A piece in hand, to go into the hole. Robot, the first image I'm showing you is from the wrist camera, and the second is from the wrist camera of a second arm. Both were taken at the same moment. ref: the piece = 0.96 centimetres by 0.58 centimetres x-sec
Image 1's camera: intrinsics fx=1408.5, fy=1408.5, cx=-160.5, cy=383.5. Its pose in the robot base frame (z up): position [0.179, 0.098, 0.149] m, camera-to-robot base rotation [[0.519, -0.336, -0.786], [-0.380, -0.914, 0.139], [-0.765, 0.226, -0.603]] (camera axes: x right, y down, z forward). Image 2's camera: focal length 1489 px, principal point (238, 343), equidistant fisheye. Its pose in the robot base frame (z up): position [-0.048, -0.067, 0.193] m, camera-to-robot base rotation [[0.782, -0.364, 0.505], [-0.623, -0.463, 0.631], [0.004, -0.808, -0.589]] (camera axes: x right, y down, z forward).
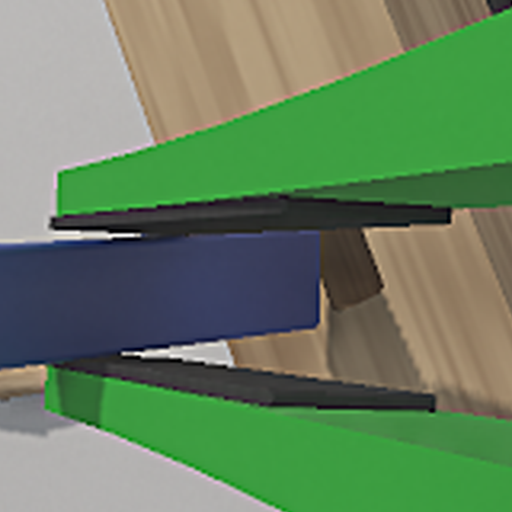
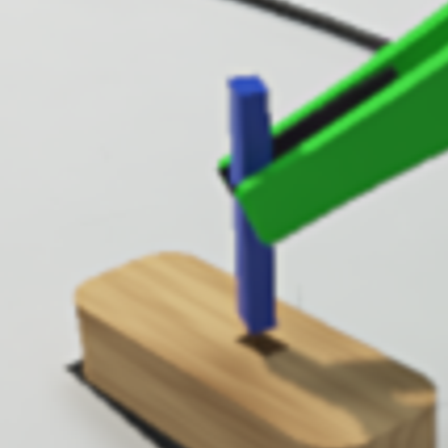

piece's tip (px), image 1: (293, 278)
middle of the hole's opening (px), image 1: (341, 255)
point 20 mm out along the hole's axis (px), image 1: (207, 266)
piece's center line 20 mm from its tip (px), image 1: (159, 290)
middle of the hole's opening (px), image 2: (261, 342)
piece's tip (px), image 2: (257, 319)
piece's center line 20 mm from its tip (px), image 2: (253, 223)
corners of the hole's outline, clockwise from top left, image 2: (232, 339), (258, 327), (291, 346), (265, 358)
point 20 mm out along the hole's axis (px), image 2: (254, 249)
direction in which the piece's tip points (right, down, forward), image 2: [0.04, 0.87, 0.49]
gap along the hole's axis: 6.3 mm
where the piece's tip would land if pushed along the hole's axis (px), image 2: (259, 348)
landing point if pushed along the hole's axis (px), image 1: (332, 274)
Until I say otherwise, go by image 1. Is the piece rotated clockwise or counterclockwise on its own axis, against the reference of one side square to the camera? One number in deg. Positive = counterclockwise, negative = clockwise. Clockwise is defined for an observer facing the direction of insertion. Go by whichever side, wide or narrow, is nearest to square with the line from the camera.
-6
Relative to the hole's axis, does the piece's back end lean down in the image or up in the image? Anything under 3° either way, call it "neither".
neither
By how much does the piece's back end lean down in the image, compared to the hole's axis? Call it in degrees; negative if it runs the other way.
0
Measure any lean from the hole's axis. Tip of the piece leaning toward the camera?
No
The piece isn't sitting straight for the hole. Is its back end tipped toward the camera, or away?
Toward
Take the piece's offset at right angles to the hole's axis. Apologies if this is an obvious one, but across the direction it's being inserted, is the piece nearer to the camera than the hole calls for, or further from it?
further
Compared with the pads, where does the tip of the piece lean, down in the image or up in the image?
up
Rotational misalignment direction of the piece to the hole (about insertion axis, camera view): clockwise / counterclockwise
clockwise
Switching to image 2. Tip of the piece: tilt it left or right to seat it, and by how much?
Right by 2°
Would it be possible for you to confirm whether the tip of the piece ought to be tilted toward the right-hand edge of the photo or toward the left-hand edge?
It ought to be tilted toward the right-hand edge.
